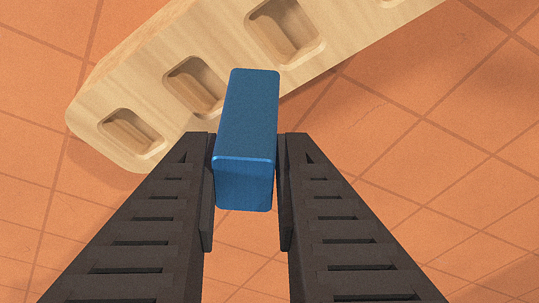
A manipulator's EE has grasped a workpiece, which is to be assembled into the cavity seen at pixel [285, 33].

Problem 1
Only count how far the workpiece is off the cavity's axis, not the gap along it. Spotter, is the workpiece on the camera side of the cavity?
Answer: No
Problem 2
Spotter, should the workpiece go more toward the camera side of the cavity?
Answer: Yes
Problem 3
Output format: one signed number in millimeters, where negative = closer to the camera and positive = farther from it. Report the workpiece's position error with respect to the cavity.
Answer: 7.8
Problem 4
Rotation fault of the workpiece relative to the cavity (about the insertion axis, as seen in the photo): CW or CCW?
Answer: CW
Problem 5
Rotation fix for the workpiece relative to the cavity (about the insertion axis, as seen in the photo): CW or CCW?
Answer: CCW
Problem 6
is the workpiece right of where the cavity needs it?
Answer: no
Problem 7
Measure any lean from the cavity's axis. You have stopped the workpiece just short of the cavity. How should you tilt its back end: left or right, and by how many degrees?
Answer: Right, 2°
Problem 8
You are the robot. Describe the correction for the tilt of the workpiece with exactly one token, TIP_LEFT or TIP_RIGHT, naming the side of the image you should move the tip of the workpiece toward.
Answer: TIP_LEFT
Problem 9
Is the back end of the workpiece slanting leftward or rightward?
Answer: It slants leftward.
